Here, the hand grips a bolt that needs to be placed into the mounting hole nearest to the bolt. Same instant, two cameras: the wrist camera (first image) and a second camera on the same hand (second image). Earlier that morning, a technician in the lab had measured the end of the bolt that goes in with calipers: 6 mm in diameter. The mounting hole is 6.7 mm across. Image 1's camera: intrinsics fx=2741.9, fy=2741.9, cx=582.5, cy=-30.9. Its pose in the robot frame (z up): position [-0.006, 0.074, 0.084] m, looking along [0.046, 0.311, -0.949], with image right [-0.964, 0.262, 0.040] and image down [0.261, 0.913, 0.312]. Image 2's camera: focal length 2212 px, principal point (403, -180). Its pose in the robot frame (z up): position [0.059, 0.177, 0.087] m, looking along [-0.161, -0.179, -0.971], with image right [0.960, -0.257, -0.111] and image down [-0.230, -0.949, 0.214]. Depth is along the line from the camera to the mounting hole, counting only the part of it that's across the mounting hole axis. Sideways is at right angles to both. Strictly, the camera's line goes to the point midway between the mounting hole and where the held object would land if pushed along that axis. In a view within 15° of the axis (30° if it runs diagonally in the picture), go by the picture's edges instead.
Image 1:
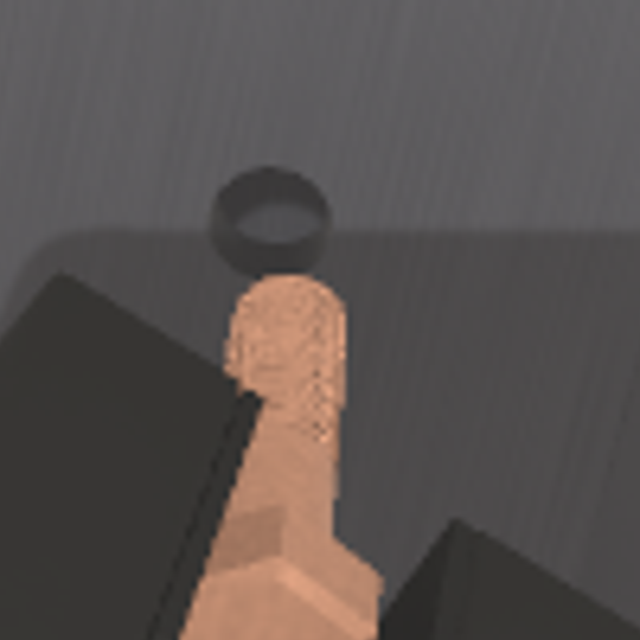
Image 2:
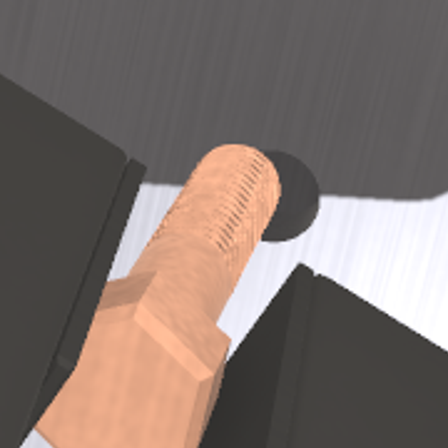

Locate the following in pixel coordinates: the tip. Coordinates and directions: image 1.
(289, 322)
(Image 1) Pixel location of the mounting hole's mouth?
(270, 224)
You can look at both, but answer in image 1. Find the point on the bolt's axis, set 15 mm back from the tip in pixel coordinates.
(274, 468)
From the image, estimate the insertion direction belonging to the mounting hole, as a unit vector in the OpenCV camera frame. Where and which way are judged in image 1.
[-0.04, -0.31, 0.95]
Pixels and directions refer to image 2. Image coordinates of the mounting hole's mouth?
(271, 196)
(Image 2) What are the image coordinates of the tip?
(237, 185)
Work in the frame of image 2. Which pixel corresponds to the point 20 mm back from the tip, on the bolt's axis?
(167, 307)
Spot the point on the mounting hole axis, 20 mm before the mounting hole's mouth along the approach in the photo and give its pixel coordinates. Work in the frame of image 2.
(214, 323)
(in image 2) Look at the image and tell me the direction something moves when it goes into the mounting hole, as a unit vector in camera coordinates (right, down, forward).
[0.11, -0.21, 0.97]
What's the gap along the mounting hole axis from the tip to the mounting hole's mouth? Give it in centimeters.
0.58 cm
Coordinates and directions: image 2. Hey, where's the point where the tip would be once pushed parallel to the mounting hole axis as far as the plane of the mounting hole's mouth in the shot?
(253, 153)
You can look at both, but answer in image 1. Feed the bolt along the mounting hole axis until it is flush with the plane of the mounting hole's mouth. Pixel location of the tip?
(295, 276)
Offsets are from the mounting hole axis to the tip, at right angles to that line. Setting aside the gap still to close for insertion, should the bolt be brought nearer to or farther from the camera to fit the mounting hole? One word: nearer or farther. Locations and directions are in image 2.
farther
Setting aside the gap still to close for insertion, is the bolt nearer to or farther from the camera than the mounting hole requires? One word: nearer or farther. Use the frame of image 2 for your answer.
nearer
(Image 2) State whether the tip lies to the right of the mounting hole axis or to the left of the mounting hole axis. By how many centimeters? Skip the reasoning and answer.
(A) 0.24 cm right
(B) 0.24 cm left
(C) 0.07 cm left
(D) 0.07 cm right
B
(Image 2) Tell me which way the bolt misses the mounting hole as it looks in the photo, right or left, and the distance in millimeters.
Left, 2.4 millimeters
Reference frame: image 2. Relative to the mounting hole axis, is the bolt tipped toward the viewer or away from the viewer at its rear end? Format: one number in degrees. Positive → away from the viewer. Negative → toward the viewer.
-1
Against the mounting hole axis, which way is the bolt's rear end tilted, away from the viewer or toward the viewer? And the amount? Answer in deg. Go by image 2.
1° toward
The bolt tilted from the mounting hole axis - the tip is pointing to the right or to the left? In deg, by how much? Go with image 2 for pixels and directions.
1° right
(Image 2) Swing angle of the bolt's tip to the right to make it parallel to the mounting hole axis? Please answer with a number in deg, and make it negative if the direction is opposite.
-1
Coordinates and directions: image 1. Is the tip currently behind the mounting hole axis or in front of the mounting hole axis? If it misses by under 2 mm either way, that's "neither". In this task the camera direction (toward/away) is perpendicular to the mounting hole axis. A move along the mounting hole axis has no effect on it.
Behind
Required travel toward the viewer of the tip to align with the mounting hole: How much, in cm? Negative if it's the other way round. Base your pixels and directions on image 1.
0.28
